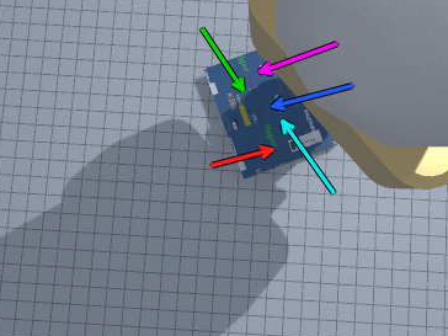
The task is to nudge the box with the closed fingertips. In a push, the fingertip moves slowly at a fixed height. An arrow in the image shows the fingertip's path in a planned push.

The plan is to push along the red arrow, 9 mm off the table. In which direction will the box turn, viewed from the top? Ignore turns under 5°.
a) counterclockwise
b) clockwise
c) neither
a
